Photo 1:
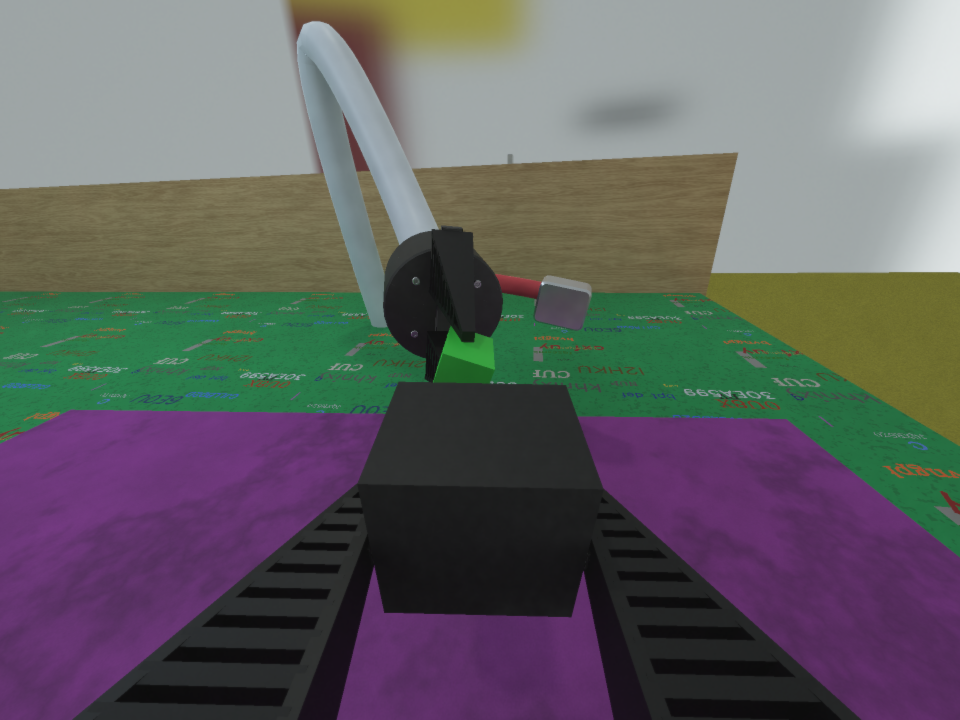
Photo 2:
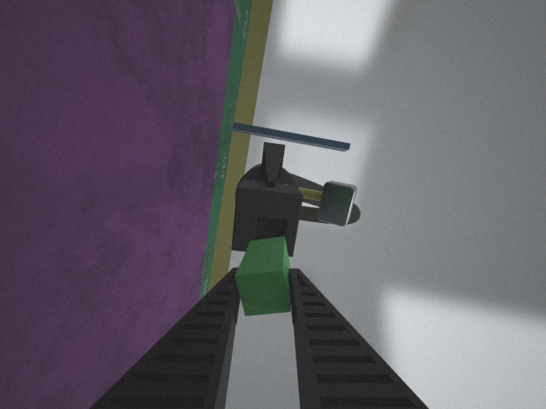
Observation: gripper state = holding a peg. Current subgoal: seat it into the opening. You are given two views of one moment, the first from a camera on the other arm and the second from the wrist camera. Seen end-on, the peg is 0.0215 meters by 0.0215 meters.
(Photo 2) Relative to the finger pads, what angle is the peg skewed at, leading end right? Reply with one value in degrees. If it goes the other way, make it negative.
6
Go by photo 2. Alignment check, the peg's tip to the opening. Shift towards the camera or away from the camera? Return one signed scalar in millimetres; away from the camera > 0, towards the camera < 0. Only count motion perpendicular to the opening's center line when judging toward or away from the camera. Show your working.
Photo 2: leading end at [270, 254], opening at [270, 232]
Photo 1: leading end at [460, 384], opening at [463, 432]
Let g be the gap along the axis, d the offset away from photo 2's camera, and s the offset to the right in photo 2
s ≈ -0.2 mm
In photo 2 it looks 13.6 mm out along the axis: 0.39 g + 0.92 d = 13.6
In photo 1 it looks 18.7 mm out along the axis: 0.64 g + 0.05 d + 0.76 s = 18.7
Solving: g = 29.3 mm, d = 2.4 mm
Answer: -2.4
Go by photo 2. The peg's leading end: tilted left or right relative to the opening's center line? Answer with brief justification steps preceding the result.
Leading end at [270, 254]
30 mm back along its center line: [264, 284]
If it were straight, that would be at [271, 285]
The difference has a component of 6.2 px left
At about 2.08 px/mm, that's 6.2 / 2.08 = 3.0 mm
Its rear end leans asin(3.0 / 30) = 6° that way, so its leading end points right
Answer: right
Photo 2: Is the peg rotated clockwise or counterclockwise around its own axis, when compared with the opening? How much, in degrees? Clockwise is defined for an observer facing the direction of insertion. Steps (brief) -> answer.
Across its leading end, its midline runs from [253, 256] to [287, 252]
Matched to the opening, that would run from [253, 251] to [287, 257]
So it's rolled about 18° counterclockwise
Answer: counterclockwise, 18 deg
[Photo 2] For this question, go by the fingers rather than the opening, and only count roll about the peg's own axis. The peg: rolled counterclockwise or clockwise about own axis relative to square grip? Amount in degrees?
counterclockwise, 12 deg
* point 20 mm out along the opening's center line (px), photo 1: [466, 398]
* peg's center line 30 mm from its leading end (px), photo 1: [464, 356]
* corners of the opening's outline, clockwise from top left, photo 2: [257, 216], [287, 219], [283, 247], [253, 244]
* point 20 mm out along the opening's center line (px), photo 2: [270, 244]
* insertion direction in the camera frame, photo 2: [-0.02, -0.26, 0.97]
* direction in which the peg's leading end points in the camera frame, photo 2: [0.08, -0.25, 0.97]
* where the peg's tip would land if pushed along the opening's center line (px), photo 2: [270, 235]
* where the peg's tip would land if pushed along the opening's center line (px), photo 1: [455, 432]
